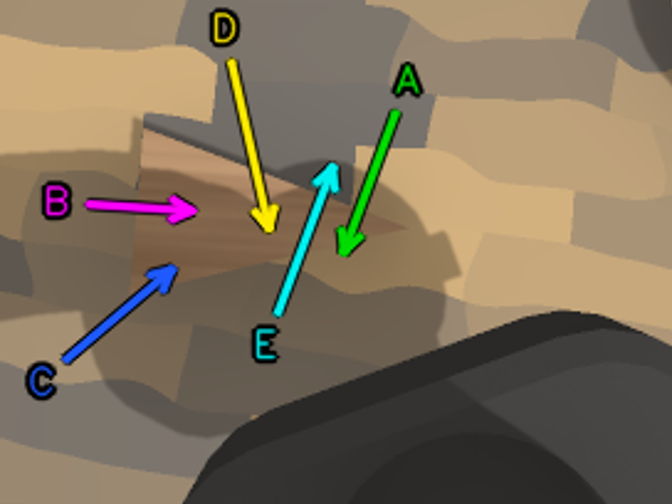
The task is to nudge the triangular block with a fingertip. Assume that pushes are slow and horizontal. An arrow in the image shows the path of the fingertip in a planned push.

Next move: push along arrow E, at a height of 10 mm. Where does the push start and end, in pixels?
From (277, 313) to (332, 167)

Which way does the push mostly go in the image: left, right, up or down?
up

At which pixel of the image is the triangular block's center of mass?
(232, 216)

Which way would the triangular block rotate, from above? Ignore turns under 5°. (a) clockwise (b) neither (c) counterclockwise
c
